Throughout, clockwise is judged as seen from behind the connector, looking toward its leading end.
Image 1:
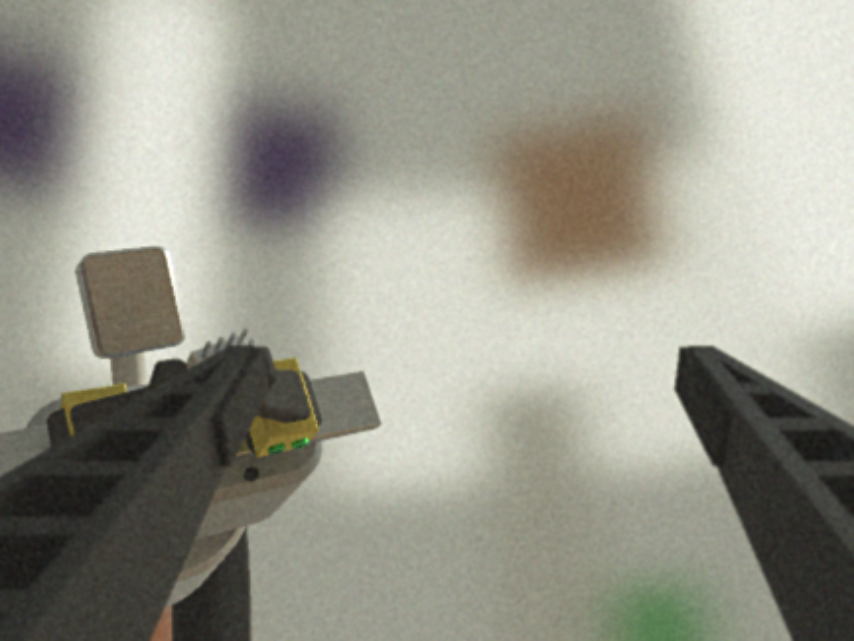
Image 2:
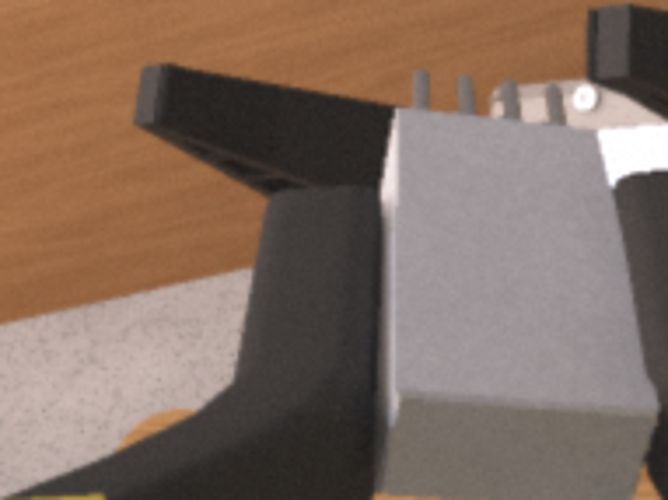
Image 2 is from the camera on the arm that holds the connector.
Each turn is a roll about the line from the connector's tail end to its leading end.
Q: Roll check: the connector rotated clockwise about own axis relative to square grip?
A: yes

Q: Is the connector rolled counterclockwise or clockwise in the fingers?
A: clockwise
